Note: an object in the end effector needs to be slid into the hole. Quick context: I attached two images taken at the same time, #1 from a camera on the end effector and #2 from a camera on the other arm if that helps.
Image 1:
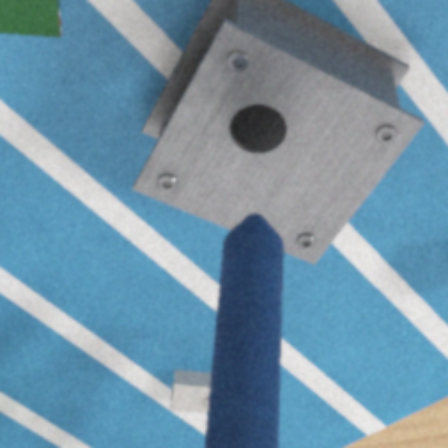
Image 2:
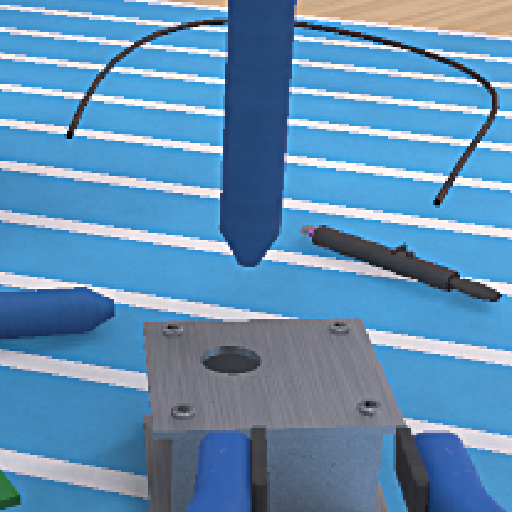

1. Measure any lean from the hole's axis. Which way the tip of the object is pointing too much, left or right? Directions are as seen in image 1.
It points too much to the right.
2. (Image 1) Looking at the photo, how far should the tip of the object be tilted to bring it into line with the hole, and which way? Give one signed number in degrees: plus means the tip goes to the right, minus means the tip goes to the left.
-3°
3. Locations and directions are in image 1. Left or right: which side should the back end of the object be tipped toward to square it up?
Right
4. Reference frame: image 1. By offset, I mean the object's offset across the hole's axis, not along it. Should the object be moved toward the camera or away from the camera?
toward the camera
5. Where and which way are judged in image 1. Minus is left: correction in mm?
0.7 mm
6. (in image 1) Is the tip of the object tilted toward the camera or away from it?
toward
